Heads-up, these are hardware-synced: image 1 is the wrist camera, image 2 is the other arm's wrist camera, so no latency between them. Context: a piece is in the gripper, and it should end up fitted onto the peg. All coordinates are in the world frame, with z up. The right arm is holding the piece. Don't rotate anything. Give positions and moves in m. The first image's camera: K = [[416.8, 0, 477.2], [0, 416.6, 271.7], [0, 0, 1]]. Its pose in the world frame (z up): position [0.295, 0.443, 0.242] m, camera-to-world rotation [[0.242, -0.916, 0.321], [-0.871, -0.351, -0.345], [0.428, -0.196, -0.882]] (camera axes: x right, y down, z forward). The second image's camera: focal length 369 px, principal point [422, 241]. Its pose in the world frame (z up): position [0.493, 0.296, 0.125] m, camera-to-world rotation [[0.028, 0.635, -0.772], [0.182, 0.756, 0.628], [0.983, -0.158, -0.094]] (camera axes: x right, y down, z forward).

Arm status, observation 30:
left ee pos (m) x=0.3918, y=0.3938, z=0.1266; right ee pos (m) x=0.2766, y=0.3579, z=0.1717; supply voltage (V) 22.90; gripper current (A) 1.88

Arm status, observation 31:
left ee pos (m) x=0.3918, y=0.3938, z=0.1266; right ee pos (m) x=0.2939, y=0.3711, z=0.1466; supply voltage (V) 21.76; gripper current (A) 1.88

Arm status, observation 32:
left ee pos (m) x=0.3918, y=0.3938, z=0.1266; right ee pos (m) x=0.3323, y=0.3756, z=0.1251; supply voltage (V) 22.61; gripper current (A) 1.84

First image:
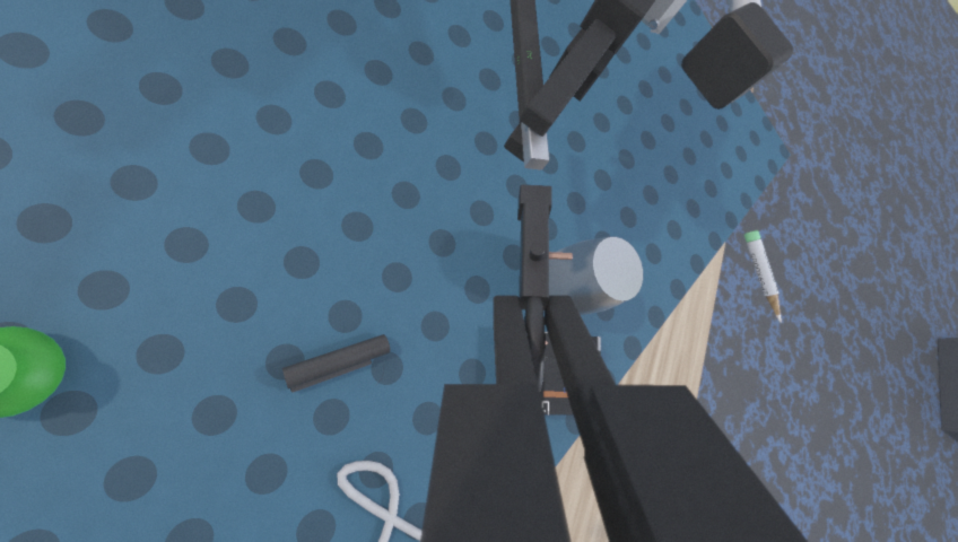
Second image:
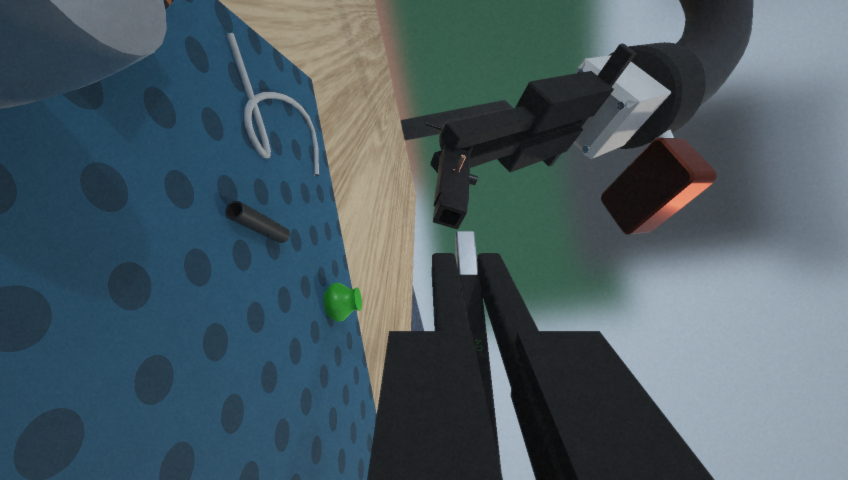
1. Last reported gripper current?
1.84 A
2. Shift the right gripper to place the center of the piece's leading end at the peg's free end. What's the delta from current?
x=0.0086, y=0.0040, z=0.0044
